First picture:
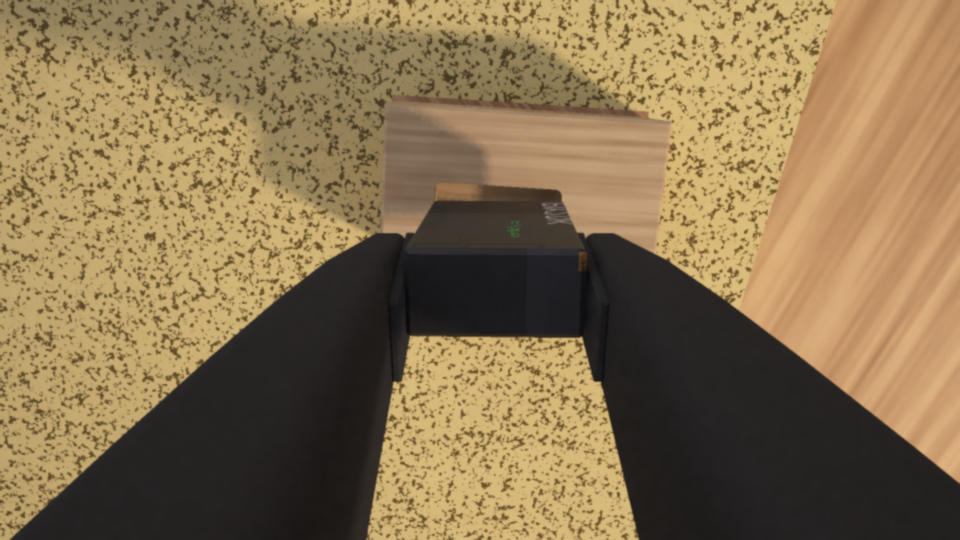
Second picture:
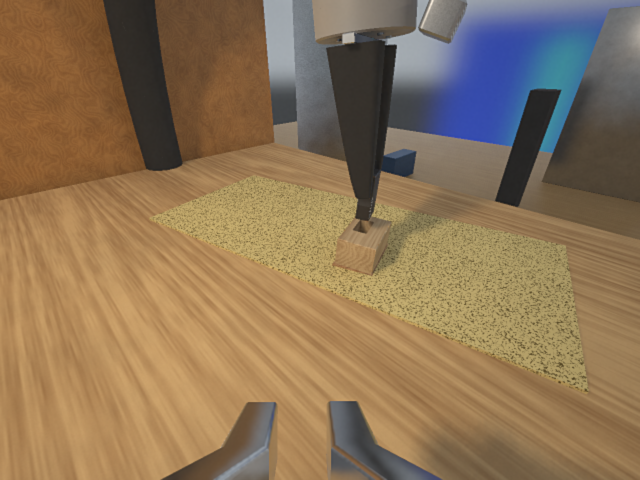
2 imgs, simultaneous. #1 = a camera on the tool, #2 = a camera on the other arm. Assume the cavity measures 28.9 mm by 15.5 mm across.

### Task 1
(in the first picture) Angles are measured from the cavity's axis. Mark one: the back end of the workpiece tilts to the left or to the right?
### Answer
left
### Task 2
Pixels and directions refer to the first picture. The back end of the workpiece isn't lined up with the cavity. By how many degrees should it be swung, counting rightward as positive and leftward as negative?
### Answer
+3°
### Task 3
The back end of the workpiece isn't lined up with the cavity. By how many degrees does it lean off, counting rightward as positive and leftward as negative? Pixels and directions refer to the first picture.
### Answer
-3°
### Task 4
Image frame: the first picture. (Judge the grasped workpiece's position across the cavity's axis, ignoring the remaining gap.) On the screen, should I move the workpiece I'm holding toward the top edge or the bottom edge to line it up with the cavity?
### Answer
top
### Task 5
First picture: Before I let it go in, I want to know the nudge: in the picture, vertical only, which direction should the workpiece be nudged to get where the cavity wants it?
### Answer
Up
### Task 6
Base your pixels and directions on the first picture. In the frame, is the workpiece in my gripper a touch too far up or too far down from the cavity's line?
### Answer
down
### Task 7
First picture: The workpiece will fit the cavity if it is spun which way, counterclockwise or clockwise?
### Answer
clockwise
